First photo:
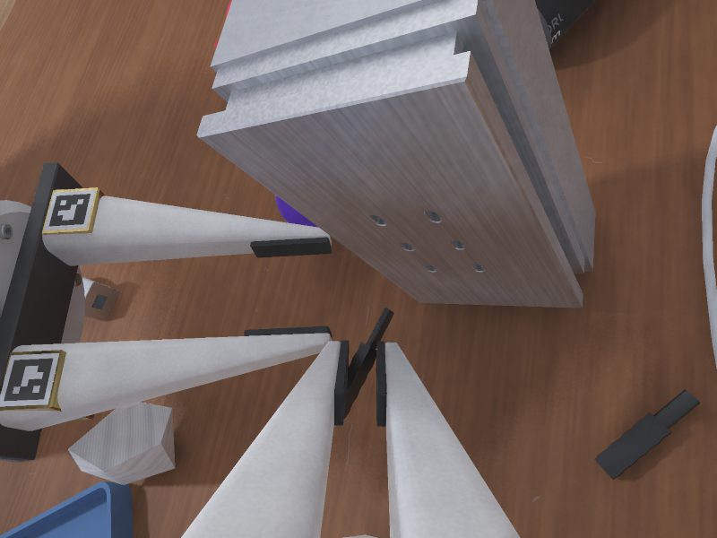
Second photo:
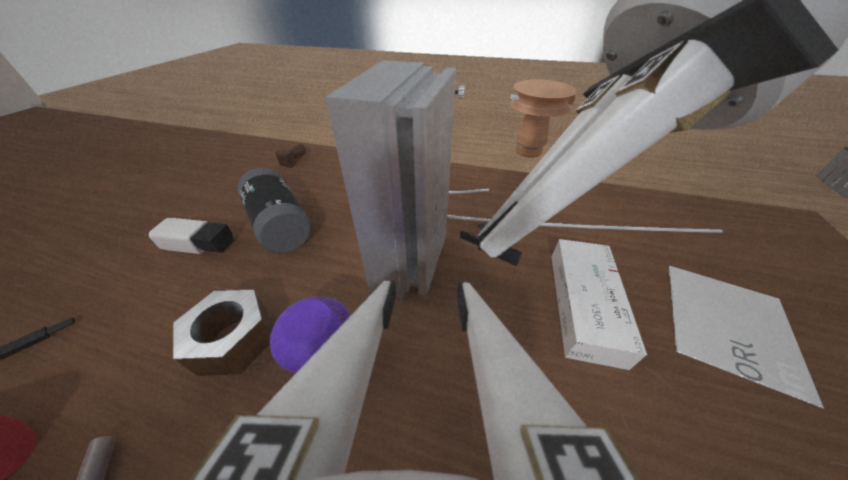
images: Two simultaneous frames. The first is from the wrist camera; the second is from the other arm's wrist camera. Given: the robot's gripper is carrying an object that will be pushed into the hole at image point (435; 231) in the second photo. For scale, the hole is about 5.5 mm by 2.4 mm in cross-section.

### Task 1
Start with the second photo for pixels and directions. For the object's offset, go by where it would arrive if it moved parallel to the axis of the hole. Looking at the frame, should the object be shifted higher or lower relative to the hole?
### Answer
Lower
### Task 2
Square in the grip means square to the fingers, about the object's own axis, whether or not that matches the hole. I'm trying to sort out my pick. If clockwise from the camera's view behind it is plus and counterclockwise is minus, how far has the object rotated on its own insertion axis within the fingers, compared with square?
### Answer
-26°
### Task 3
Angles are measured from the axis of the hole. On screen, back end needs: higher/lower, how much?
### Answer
Higher, 13°
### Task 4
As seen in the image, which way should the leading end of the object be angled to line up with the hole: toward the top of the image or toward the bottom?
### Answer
bottom
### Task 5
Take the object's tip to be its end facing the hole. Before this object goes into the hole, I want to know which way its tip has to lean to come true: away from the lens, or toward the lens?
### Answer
Toward the lens
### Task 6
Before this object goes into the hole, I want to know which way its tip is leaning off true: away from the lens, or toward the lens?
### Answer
Away from the lens
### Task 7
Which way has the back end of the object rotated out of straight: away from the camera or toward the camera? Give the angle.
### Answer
Toward the camera, 15°
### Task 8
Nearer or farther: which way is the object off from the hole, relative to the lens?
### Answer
Nearer
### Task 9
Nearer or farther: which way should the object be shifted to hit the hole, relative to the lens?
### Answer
Farther
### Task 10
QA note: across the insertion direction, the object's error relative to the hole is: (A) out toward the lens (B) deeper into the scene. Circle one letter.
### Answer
A
